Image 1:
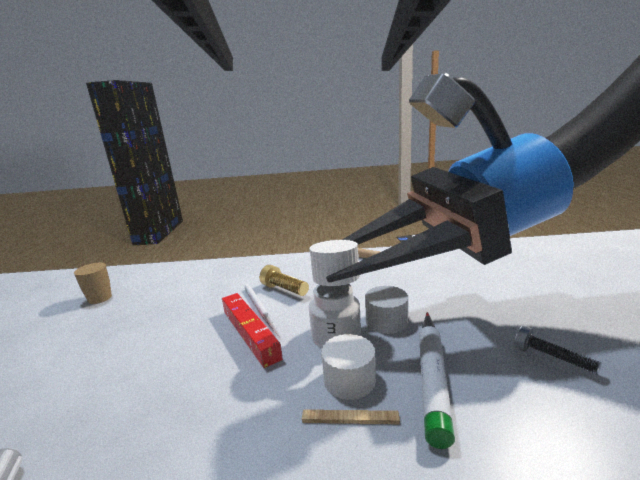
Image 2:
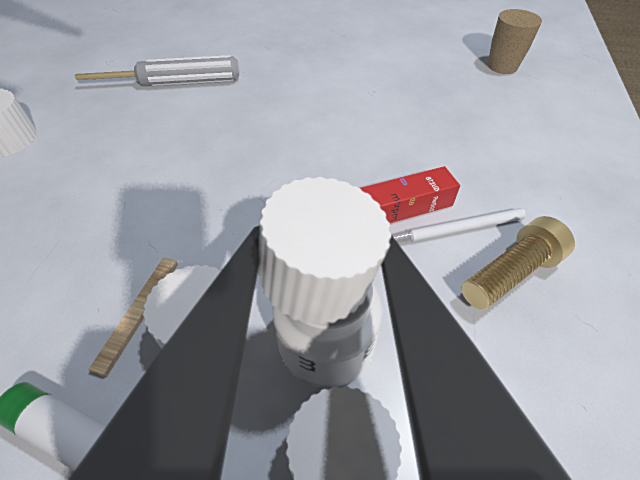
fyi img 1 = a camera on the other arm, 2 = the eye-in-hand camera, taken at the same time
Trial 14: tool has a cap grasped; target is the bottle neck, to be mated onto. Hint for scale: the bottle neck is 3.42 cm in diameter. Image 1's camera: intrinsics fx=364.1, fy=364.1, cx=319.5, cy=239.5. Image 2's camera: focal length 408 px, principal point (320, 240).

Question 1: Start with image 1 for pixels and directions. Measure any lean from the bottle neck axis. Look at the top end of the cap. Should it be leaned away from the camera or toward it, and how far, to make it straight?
Toward the camera, 8 degrees
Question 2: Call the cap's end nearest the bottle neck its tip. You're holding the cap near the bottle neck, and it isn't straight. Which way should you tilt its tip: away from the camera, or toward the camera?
away
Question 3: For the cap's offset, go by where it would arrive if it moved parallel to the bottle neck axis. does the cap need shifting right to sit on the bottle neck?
no
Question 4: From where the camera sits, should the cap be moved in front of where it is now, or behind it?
behind
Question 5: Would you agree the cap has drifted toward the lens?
Yes
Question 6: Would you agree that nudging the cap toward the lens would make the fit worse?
Yes
